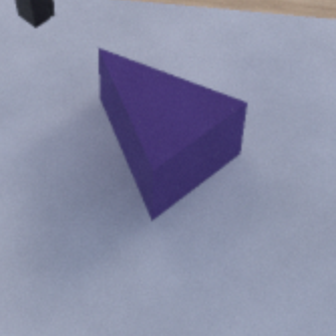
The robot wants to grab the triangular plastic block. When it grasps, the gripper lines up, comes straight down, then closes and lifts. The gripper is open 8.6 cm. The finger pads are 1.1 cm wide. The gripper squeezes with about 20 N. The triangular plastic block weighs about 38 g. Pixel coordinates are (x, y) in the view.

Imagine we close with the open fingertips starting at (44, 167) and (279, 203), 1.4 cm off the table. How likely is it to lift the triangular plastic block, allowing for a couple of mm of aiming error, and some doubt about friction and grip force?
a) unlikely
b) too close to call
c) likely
b
